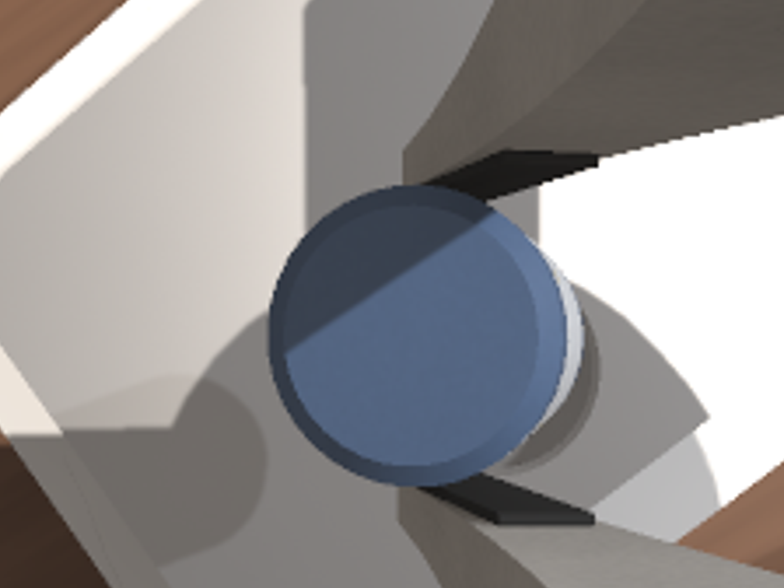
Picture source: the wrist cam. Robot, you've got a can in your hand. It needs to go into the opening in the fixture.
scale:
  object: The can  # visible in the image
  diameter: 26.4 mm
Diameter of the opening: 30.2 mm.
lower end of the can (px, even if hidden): (477, 337)
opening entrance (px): (493, 369)
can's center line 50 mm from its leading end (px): (421, 336)
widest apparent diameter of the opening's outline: 199 px
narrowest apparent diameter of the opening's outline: 194 px
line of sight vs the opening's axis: 5°

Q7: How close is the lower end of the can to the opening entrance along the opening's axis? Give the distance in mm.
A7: Can't tell exactly from nearly end-on: about 37 to 62 mm. A side view would settle it.
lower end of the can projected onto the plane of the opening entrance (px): (509, 337)
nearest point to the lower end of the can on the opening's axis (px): (458, 376)
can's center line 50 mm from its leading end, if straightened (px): (421, 336)

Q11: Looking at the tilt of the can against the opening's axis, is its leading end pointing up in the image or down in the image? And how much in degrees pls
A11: 0°

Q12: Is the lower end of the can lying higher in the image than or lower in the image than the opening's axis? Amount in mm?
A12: higher, 4.8 mm

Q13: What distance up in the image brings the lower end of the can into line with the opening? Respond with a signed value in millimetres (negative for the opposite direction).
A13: -4.8
